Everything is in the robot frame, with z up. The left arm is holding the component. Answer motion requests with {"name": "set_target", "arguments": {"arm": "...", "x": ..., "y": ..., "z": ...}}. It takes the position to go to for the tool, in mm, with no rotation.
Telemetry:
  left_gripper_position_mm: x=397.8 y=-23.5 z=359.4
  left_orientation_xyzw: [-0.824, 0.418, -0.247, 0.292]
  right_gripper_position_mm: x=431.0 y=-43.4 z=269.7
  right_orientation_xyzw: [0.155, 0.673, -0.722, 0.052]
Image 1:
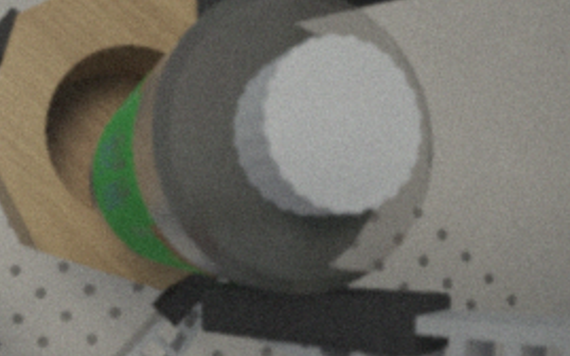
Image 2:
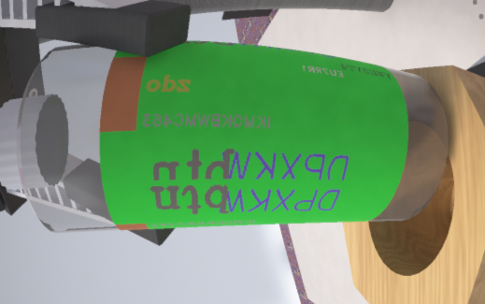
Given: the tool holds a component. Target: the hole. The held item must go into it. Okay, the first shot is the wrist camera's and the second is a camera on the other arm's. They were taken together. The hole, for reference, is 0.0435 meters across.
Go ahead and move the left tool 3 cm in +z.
{"name": "set_target", "arguments": {"arm": "left", "x": 397.8, "y": -23.5, "z": 389.4}}
